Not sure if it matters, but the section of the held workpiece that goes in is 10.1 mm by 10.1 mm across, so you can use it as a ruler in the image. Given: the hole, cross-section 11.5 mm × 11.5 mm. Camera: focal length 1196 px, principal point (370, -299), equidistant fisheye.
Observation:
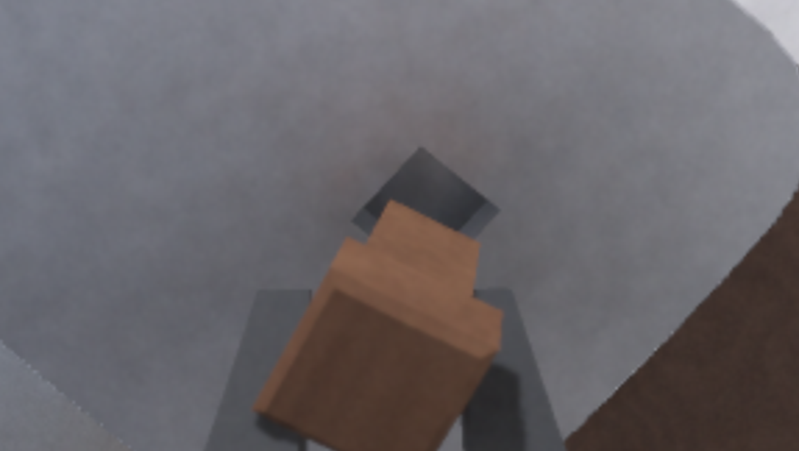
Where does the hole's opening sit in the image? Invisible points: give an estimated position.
(425, 216)
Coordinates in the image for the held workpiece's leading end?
(412, 262)
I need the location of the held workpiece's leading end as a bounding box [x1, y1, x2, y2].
[345, 198, 480, 323]
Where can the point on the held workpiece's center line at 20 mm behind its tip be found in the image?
(390, 330)
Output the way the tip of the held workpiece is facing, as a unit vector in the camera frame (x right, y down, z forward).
[0.13, 0.16, 0.98]
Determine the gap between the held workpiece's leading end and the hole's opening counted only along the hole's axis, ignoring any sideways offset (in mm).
9.2
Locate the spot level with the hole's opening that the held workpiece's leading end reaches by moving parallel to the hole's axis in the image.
(413, 232)
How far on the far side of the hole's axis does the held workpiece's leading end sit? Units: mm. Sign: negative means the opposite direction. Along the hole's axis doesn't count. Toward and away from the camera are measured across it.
1.9
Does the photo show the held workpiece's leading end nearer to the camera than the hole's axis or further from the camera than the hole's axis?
further
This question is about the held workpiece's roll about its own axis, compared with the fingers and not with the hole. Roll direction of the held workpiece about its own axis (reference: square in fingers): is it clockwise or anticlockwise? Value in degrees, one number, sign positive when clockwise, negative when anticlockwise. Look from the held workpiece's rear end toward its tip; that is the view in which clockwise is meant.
27
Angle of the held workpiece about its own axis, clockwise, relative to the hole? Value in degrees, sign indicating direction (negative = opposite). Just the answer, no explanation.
-15
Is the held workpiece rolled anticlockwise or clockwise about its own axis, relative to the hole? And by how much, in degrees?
15 degrees anticlockwise
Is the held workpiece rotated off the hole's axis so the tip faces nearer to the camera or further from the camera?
further
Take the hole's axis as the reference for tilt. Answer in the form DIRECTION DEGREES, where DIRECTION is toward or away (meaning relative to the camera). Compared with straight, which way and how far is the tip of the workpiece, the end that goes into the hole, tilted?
away 4
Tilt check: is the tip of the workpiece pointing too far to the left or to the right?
right
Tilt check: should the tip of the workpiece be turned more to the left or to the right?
left
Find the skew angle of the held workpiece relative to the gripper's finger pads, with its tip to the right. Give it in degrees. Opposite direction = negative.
7
